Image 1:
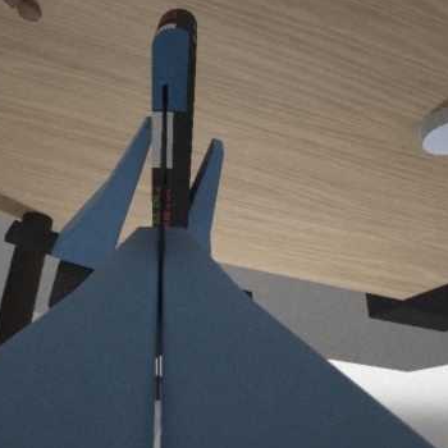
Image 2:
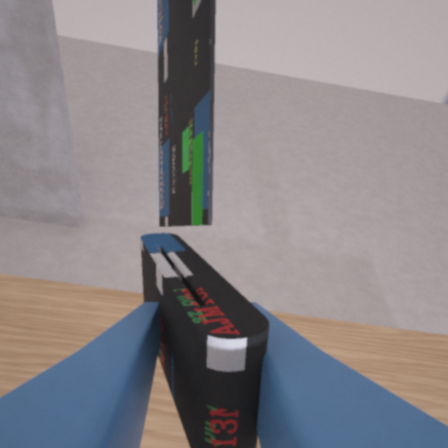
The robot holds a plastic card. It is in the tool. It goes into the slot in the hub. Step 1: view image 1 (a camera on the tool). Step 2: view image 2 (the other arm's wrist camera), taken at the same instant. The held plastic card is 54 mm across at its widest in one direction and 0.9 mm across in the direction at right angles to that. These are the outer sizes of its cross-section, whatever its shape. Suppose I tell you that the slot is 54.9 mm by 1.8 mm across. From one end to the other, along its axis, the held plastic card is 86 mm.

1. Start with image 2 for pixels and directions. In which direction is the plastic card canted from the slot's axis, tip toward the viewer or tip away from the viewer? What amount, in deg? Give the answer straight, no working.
toward, 12°
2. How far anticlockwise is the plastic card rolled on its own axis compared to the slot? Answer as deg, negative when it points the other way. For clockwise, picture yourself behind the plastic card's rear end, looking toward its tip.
0
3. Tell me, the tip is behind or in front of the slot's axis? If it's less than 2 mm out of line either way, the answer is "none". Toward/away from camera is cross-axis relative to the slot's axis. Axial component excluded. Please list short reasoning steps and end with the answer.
Image 2: tip at (178,226), slot at (176,267)
Image 1: tip at (162,173), slot at (164,151)
Let g be the gap along the axis, d the offset away from image 2's camera, and s the offset to the right in image 2
s ≈ 0.9 mm
In image 2 it looks 11.7 mm out along the axis: 0.95 g + 0.32 d = 11.7
In image 1 it looks 8.3 mm out along the axis: 0.45 g - 0.89 d + 0.11 s = 8.3
Solving: g = 13.2 mm, d = -2.6 mm
Answer: in front
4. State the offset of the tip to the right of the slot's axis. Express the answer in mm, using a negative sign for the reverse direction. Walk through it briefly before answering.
Tip at (178,226), slot at (176,267)
Gap along the axis ≈ 13.2 mm
Pushed straight in, it lands at (179,270)
Its miss has a component of 2.8 px to the right
Scale that way ≈ 3.33 px/mm
Offset = 2.8 / 3.33 = 0.8 mm
Answer: 0.8
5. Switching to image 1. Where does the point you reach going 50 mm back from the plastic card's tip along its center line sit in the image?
(161,227)
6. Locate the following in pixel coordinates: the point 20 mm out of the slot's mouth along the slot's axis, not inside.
(160,176)
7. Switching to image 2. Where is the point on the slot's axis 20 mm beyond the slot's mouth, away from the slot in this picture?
(175,200)
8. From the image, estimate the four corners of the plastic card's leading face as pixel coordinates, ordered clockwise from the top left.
(159,226), (206,225), (210,225), (162,226)
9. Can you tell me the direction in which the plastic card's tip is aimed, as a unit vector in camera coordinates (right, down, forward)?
[-0.01, 0.99, 0.16]
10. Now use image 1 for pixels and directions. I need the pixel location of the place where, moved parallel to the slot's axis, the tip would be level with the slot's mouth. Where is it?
(164,157)
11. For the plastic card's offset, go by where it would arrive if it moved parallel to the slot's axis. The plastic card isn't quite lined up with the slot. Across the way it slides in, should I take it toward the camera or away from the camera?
toward
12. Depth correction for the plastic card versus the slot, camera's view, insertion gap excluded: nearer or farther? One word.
nearer
